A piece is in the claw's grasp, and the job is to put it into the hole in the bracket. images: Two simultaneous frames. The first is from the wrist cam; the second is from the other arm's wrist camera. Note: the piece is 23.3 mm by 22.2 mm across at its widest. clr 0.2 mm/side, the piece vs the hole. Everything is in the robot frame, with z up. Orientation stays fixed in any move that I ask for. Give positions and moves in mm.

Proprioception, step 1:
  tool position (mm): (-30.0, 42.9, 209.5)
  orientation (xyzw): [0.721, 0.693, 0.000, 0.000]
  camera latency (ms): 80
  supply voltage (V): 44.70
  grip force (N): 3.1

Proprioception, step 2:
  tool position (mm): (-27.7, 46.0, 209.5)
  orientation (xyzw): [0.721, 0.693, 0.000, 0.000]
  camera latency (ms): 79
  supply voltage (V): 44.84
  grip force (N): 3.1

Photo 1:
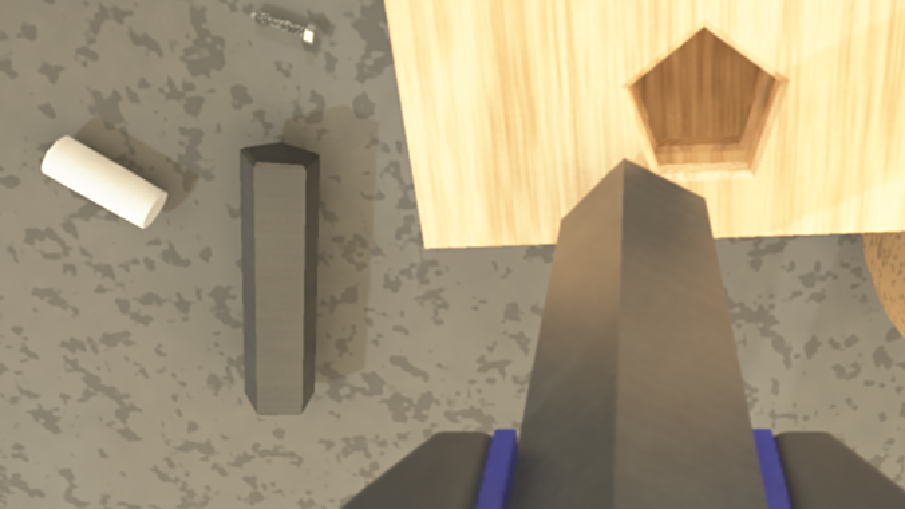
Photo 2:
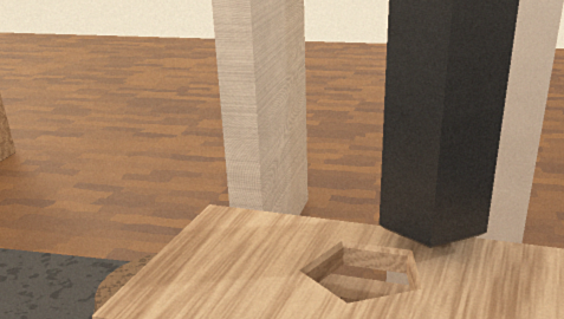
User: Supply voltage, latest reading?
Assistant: 44.84 V
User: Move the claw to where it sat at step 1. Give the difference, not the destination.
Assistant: (-2.3, -3.1, 0.0)
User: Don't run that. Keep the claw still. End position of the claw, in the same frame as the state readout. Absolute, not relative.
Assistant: (-27.7, 46.0, 209.5)
